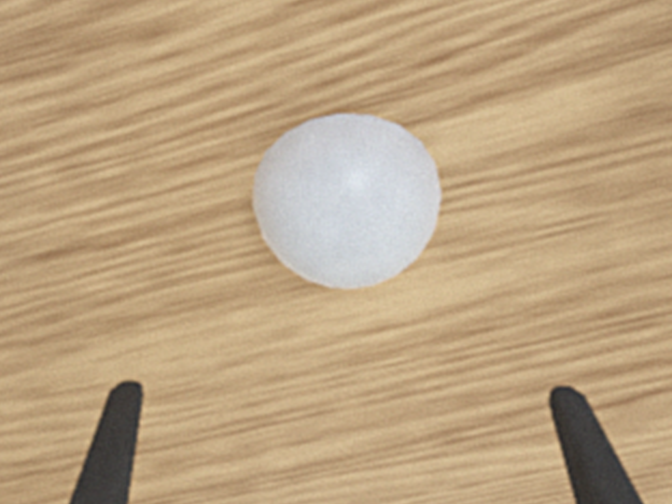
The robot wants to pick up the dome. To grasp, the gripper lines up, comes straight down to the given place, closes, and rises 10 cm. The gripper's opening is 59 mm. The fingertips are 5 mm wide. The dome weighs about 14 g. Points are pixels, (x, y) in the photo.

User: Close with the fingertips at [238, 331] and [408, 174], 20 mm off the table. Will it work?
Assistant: No
